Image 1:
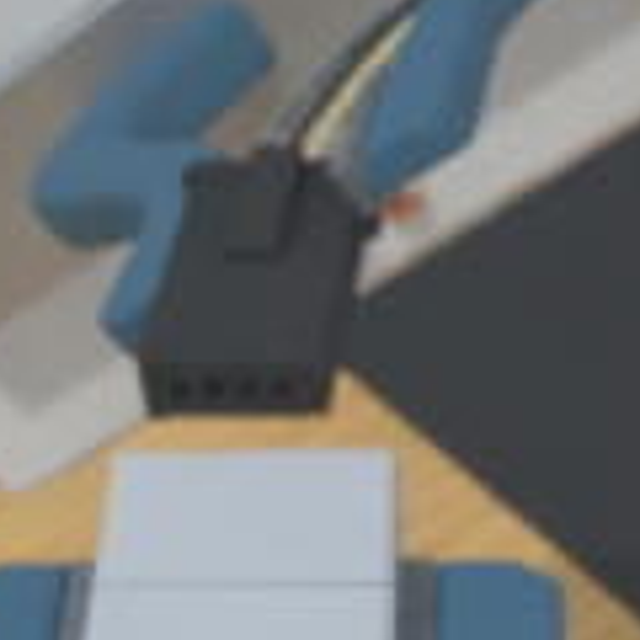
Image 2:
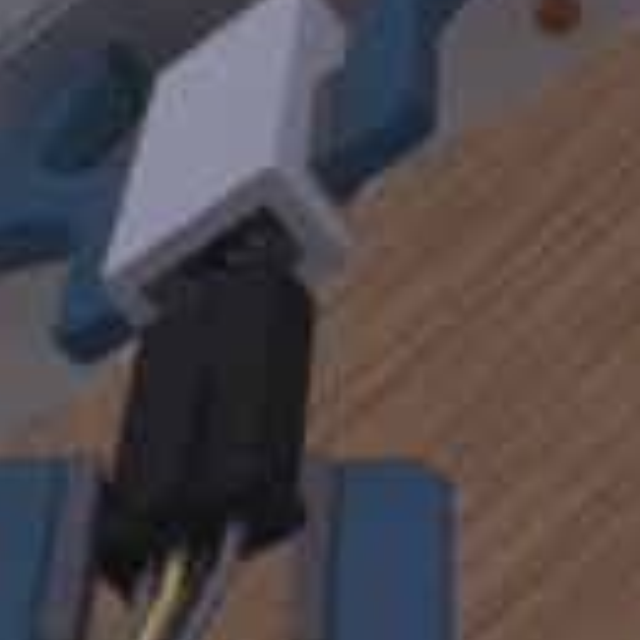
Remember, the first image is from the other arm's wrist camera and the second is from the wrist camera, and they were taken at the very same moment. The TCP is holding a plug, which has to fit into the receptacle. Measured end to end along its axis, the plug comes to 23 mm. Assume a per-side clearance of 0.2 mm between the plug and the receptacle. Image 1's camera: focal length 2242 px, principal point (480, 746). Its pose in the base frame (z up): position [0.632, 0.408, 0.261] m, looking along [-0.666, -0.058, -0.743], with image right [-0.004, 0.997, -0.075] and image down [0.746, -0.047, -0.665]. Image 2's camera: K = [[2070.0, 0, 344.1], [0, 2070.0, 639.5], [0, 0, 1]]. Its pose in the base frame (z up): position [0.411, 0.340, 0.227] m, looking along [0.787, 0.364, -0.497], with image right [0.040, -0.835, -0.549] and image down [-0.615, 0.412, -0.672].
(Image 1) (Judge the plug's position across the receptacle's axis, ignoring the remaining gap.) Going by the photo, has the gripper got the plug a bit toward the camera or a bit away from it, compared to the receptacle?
A bit toward the camera, 0.6 mm.
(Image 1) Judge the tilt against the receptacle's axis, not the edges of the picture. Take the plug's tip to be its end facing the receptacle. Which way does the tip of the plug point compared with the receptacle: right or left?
Left
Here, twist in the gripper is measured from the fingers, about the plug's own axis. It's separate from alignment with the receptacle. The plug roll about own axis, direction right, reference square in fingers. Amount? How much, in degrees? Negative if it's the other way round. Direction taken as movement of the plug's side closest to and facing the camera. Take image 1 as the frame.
32
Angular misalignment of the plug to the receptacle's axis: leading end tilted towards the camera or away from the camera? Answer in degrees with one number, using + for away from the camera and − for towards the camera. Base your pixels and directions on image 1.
-4
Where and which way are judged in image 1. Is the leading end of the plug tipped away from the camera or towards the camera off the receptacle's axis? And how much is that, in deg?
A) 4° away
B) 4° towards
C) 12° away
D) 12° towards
B
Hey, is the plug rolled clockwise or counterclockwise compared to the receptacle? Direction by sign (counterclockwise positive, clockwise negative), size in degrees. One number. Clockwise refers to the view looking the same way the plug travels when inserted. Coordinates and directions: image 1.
-4
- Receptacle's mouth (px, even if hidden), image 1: (262, 513)
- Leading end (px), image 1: (231, 389)
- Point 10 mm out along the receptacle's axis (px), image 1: (274, 398)
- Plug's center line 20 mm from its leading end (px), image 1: (279, 214)
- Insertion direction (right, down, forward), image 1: [0.00, 0.75, -0.67]
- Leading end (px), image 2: (228, 311)
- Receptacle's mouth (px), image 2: (223, 272)
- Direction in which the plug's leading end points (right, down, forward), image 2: [0.05, -0.70, 0.71]
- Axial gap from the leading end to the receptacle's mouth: 9.6 mm
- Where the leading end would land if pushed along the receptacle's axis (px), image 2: (240, 243)
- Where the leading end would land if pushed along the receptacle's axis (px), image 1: (218, 499)
